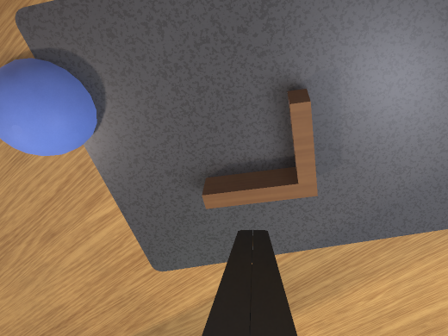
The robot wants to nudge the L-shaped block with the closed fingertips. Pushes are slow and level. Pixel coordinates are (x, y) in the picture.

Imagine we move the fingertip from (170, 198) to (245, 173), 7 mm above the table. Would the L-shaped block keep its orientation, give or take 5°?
Yes.
